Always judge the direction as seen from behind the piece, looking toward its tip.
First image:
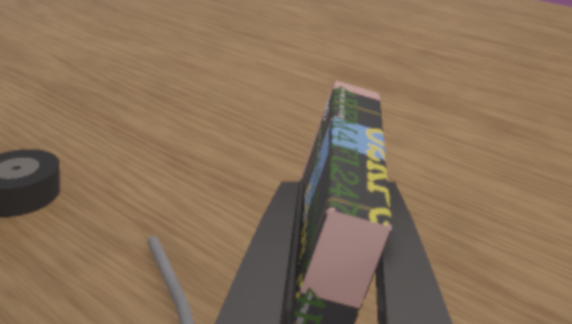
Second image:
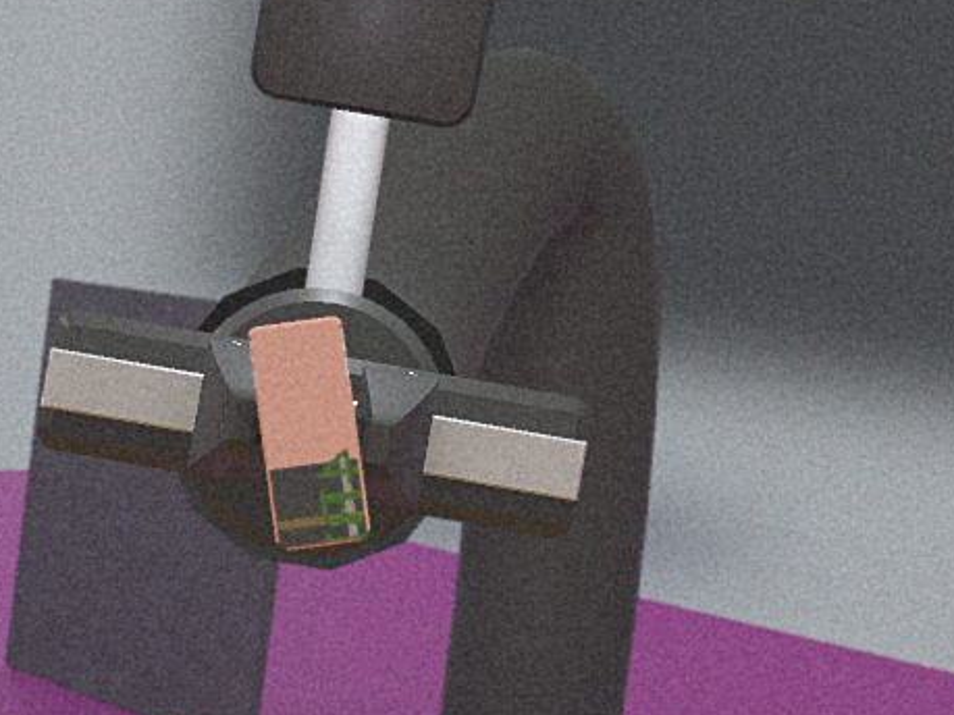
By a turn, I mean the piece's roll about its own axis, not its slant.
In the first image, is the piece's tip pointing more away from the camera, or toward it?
Away

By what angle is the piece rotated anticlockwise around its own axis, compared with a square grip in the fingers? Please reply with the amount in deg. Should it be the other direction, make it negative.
-18
